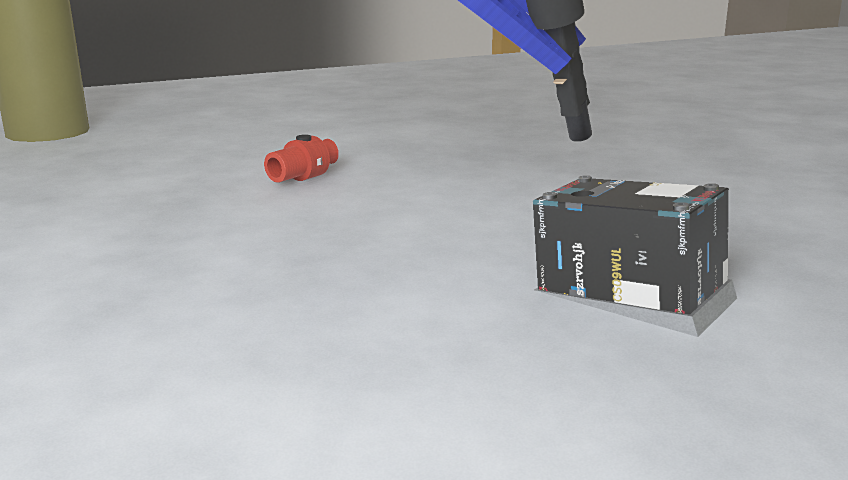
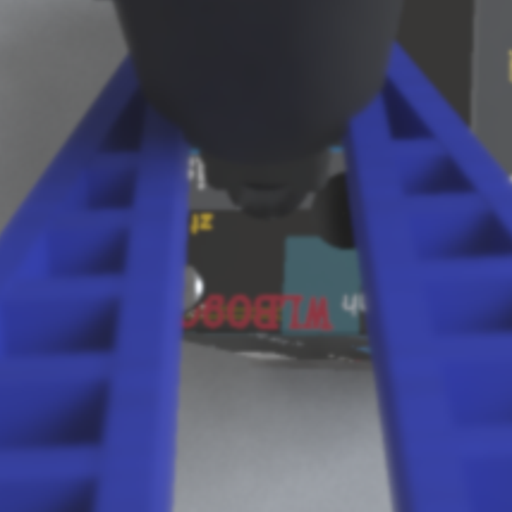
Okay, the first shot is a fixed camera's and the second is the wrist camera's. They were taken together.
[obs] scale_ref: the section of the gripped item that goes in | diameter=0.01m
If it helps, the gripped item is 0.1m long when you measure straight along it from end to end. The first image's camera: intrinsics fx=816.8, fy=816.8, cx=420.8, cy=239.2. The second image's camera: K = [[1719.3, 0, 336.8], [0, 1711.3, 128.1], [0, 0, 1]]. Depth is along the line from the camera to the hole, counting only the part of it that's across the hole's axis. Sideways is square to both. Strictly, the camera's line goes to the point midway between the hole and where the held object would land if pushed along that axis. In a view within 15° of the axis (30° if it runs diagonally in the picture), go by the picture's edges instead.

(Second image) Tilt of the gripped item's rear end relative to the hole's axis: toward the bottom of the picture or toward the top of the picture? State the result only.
Up
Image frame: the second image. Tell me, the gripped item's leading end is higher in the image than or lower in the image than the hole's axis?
Lower
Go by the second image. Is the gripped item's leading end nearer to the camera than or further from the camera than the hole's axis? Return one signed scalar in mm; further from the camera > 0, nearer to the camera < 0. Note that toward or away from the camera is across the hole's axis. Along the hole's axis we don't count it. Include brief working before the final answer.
The second image: leading end at x=267, y=177, hole at x=348, y=210
The first image: leading end at x=580, y=135, hole at x=582, y=193
Let g be the gap along the axis, d the offset away from the second image's camera, and s the offset downward in the second image
s ≈ 1.0 mm
In the second image it looks 9.9 mm out along the axis: 0.35 g + 0.94 d - 0.01 s = 9.9
In the first image it looks 25.0 mm out along the axis: 0.97 g + 0.14 d + 0.2 s = 25.0
Solving: g = 25.4 mm, d = 1.1 mm
Answer: 1.1
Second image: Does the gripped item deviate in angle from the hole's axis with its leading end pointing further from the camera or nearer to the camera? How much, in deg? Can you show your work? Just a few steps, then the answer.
Leading end at x=267, y=177
50 mm back along its center line: x=262, y=54
If it were straight, that would be at x=61, y=73
The difference has a component of 151.8 px nearer to the camera
At about 10.31 px/mm, that's 151.8 / 10.31 = 14.7 mm
Its rear end leans asin(14.7 / 50) = 17° that way, so its leading end points further from the camera
Answer: Further, 17 degrees
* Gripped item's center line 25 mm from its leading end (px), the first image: x=570, y=84
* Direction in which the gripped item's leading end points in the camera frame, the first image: [0.28, 0.79, 0.54]
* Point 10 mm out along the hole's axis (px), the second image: x=323, y=196
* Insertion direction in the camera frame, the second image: [0.32, 0.21, 0.92]
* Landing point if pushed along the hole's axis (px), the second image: x=339, y=213
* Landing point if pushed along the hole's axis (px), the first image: x=583, y=192
